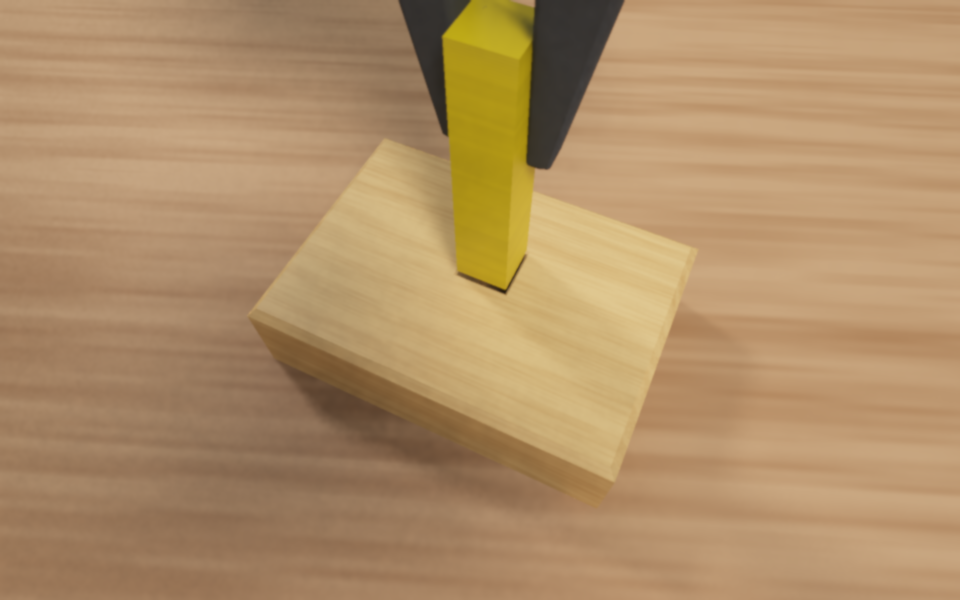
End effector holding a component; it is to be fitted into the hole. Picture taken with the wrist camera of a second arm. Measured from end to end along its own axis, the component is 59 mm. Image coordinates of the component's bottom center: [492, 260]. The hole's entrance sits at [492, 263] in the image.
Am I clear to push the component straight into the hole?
Yes. It's lined up and straight, so push it straight in.
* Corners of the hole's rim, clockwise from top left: [479, 234], [526, 253], [505, 293], [456, 273]
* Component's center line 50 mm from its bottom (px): [496, 74]
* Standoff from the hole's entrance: 1.2 mm
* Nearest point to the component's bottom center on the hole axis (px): [492, 260]
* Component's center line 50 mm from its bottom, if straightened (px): [497, 74]
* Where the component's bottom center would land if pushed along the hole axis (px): [492, 263]
